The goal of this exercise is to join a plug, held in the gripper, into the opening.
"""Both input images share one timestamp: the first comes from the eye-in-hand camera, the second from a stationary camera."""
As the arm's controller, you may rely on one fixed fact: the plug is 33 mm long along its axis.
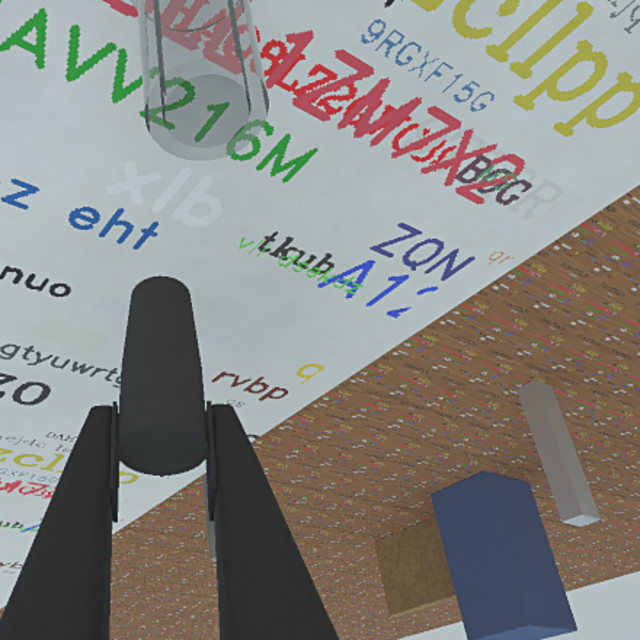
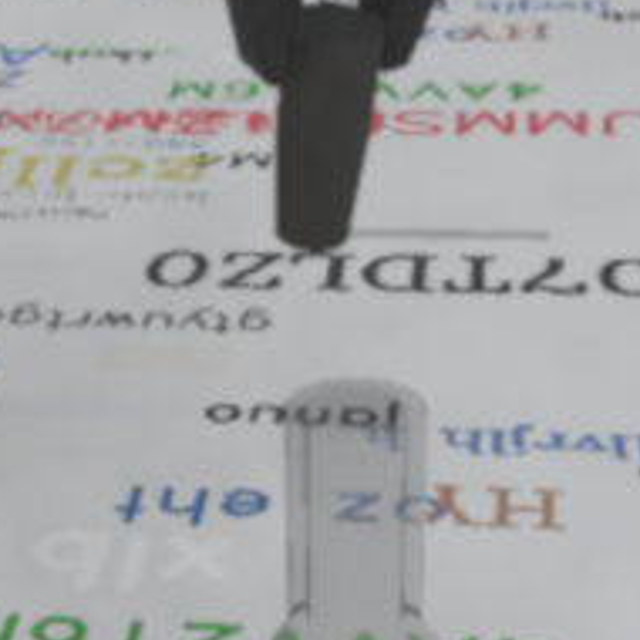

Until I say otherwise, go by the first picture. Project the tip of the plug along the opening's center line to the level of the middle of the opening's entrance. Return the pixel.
[156, 241]
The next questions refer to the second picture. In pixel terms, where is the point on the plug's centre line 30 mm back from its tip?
[332, 45]
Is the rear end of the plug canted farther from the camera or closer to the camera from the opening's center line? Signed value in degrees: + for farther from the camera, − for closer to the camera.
-6
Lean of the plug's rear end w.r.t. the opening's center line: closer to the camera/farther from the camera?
closer
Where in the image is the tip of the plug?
[311, 234]
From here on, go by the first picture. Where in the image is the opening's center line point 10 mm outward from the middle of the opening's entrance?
[212, 157]
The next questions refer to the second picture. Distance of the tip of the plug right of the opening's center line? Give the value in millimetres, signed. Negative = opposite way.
-6
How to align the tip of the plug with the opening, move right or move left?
right
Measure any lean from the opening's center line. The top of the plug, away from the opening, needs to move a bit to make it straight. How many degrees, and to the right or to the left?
6° to the left
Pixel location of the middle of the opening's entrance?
[355, 408]
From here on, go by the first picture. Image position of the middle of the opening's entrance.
[206, 112]
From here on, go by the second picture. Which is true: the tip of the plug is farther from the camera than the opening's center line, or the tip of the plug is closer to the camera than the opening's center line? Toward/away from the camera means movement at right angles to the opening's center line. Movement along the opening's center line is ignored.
farther
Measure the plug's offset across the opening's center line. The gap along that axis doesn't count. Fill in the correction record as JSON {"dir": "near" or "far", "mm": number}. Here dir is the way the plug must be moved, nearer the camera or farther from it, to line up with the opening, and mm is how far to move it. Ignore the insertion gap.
{"dir": "near", "mm": 30}
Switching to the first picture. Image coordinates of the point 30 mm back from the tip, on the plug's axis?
[162, 433]
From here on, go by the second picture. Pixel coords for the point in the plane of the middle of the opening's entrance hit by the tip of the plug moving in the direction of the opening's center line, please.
[312, 317]
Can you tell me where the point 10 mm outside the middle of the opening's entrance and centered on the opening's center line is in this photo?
[355, 342]
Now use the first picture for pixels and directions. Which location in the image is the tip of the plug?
[160, 297]
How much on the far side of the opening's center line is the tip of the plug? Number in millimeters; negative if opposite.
28
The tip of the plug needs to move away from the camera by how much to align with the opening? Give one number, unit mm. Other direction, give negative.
-28
